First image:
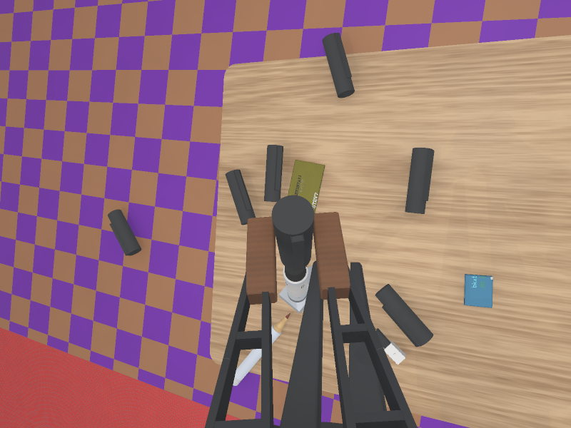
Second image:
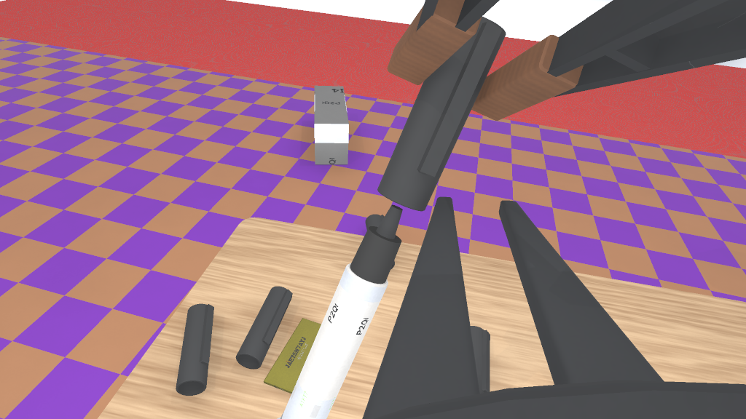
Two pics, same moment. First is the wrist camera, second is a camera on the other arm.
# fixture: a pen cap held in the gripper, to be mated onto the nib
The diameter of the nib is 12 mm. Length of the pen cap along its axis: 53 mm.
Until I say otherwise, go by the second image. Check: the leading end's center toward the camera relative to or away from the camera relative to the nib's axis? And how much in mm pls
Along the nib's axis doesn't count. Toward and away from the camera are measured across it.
away, 2 mm
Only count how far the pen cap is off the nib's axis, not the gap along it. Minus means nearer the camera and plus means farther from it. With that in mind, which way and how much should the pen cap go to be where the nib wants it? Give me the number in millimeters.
-2 mm
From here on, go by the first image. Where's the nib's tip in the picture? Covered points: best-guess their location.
[294, 260]
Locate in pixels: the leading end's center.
[295, 255]
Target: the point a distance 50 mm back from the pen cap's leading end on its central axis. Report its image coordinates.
[293, 217]
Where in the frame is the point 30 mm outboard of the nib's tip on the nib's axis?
[292, 241]
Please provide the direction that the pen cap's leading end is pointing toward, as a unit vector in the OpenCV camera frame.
[0.04, 0.38, 0.92]
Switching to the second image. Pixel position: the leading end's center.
[400, 200]
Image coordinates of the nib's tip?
[397, 207]
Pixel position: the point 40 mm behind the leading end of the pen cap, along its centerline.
[458, 70]
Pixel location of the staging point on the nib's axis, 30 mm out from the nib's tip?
[439, 110]
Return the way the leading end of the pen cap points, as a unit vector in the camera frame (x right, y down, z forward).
[-0.39, 0.90, 0.22]
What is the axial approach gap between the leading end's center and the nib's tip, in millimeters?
2 mm
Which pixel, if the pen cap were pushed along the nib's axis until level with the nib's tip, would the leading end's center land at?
[398, 206]
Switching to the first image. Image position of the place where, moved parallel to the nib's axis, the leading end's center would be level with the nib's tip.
[295, 256]
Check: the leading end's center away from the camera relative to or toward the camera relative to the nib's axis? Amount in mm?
away, 2 mm
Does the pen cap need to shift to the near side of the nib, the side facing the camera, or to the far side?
near
